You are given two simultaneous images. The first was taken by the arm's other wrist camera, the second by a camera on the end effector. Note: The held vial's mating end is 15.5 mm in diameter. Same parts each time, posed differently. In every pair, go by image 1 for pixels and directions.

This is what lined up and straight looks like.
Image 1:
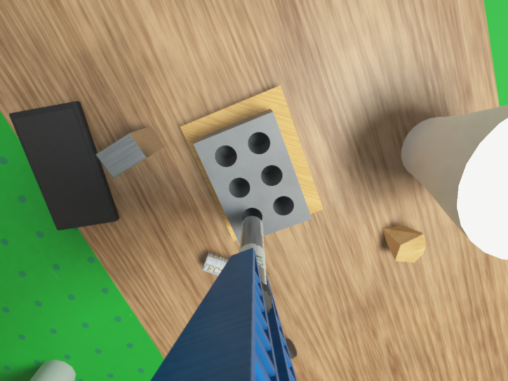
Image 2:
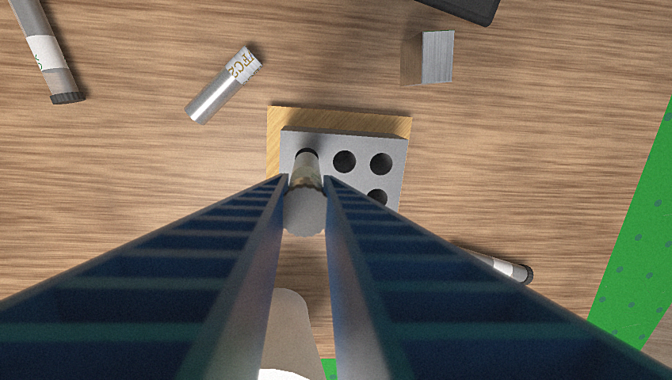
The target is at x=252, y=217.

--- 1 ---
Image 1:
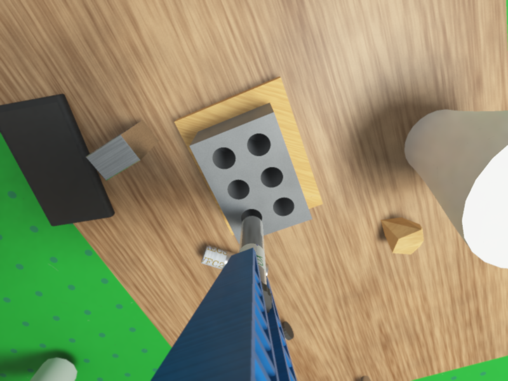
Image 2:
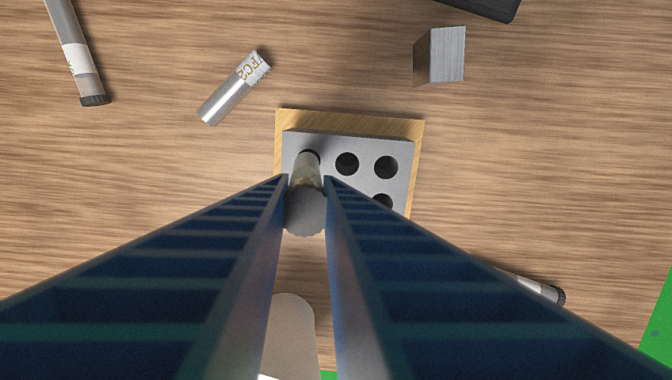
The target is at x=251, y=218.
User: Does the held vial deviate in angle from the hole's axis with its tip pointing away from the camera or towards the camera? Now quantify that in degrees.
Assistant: away, 7 deg

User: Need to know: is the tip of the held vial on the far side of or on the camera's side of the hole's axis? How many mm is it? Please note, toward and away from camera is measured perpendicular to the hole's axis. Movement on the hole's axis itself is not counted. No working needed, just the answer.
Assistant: camera's side, 0.1 mm

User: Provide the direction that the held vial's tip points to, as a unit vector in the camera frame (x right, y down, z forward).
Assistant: [0.00, -0.32, 0.95]

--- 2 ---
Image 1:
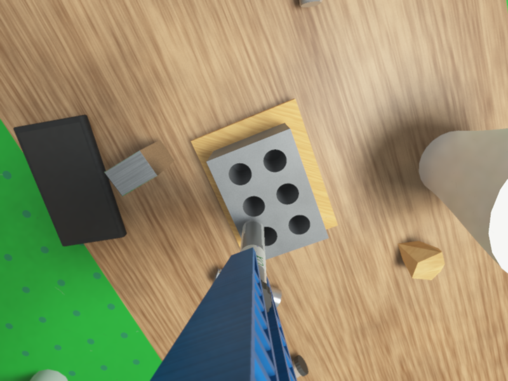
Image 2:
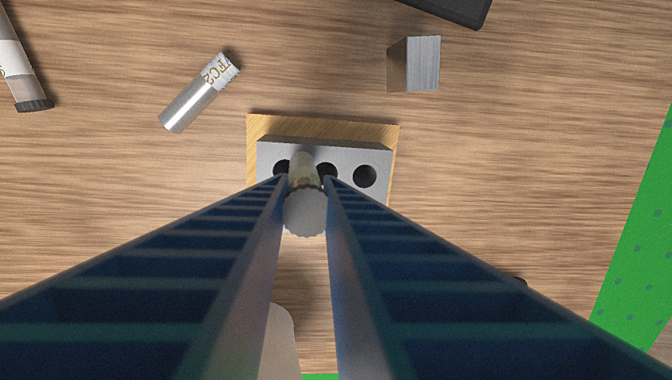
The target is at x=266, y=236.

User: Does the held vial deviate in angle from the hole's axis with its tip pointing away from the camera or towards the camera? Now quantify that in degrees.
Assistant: away, 3 deg

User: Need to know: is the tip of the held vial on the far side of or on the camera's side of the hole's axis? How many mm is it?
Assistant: camera's side, 7.6 mm

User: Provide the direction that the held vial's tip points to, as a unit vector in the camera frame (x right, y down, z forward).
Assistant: [0.01, -0.27, 0.96]

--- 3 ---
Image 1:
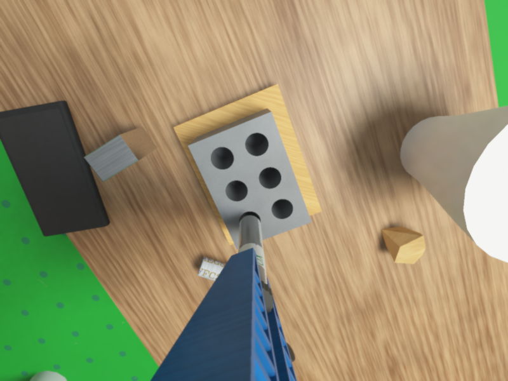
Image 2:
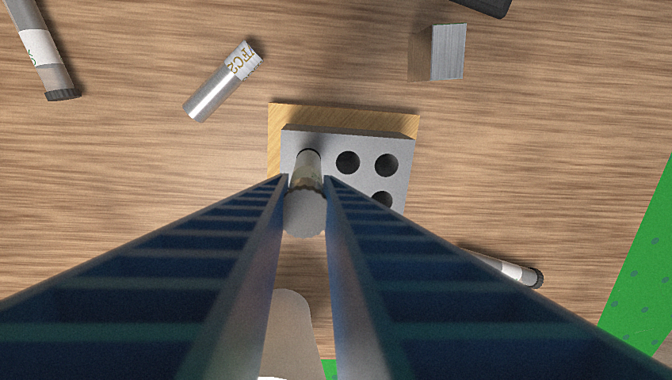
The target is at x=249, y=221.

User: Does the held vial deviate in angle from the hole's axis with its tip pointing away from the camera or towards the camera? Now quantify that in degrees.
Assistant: 0 deg

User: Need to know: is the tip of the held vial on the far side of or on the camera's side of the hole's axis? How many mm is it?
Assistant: 0.0 mm

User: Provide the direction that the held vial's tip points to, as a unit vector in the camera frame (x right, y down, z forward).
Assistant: [-0.03, -0.32, 0.95]

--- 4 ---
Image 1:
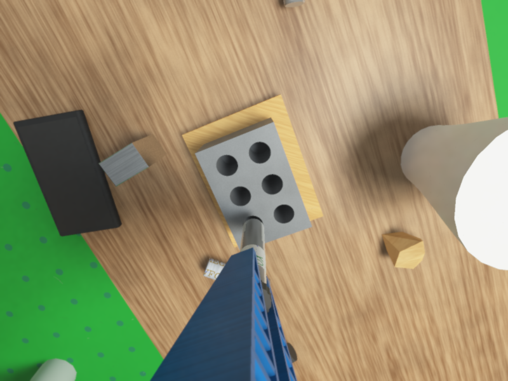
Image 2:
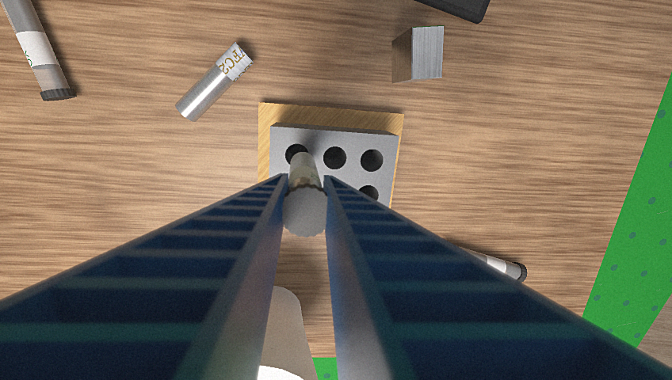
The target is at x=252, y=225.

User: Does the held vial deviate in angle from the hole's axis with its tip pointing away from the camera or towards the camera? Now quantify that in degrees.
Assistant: away, 2 deg

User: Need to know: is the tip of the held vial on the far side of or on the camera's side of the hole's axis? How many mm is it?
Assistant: camera's side, 4.8 mm

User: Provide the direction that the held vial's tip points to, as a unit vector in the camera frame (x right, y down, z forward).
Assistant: [0.01, -0.28, 0.96]

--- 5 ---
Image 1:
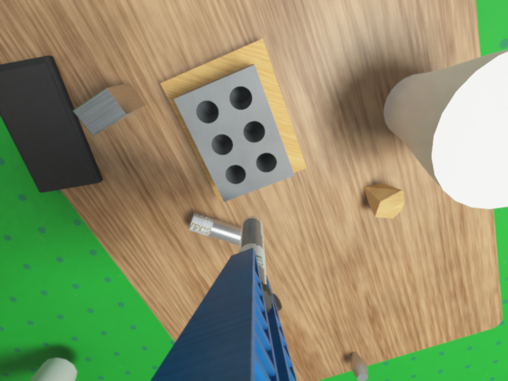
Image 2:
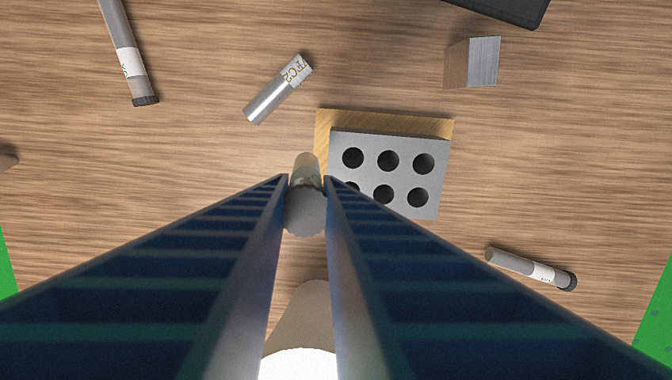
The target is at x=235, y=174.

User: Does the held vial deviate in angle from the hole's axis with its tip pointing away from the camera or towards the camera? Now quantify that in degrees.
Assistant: away, 5 deg

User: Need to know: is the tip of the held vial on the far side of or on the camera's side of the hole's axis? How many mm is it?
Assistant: far side, 28.1 mm

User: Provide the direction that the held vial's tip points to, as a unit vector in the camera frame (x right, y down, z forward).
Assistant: [0.00, -0.32, 0.95]
